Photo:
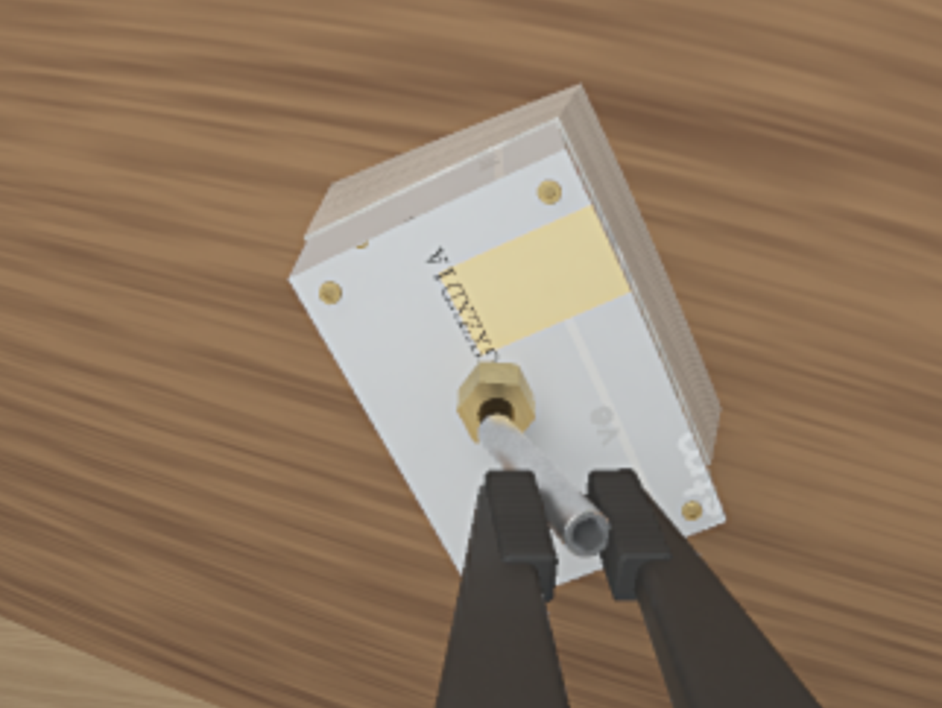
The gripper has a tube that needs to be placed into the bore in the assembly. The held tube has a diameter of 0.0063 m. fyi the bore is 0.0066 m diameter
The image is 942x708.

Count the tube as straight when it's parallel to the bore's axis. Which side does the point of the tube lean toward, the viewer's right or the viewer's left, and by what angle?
The viewer's left, 13°
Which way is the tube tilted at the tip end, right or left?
Left
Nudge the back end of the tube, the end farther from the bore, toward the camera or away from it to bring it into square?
Away from it
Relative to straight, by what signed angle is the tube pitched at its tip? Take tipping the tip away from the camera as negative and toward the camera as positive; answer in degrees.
-13°
